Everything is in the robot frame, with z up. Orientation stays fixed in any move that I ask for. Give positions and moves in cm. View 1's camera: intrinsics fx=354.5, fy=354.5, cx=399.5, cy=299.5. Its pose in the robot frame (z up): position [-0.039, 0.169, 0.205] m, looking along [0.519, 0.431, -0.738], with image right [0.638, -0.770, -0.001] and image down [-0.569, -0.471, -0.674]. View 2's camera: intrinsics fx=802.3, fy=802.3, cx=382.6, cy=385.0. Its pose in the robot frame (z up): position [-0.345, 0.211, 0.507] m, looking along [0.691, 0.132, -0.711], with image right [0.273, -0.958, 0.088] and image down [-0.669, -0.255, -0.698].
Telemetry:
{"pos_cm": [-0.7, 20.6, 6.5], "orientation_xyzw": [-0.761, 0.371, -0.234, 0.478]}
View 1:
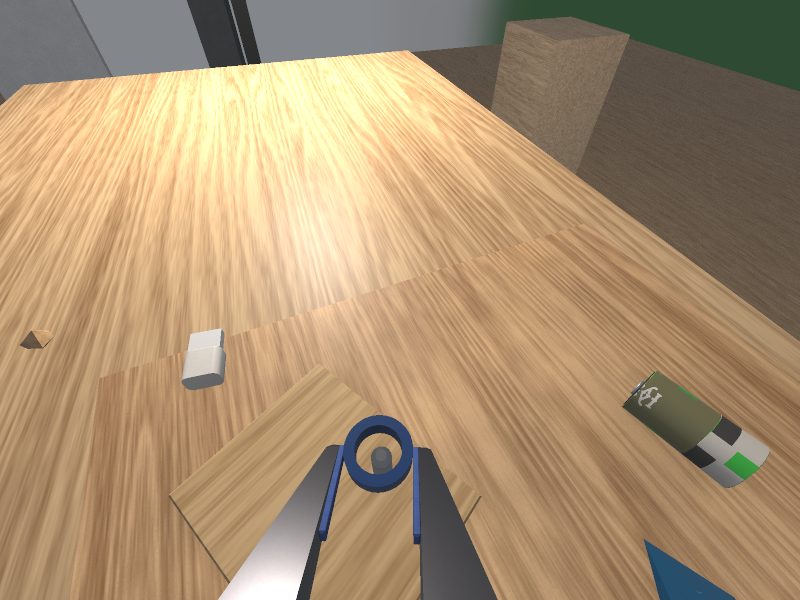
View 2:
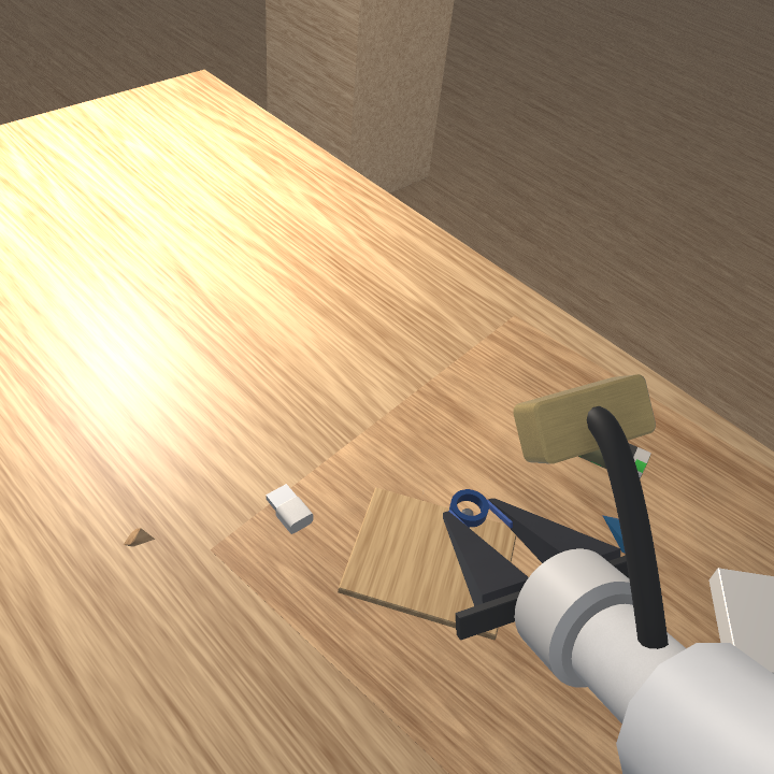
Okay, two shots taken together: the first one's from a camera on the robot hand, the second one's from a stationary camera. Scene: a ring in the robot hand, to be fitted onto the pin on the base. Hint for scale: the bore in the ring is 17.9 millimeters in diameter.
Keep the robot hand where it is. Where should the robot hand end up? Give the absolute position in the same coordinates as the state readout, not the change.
[-0.7, 20.6, 6.5]

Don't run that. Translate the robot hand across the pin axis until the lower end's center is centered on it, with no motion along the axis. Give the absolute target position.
[-0.6, 20.6, 6.5]
